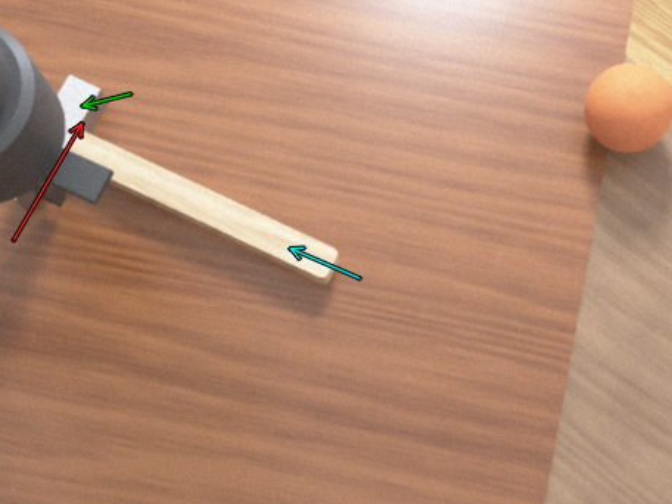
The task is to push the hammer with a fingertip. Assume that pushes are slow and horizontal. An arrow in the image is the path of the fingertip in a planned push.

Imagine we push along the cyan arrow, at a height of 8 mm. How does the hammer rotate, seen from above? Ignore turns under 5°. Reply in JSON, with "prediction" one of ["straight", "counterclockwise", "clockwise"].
{"prediction": "straight"}
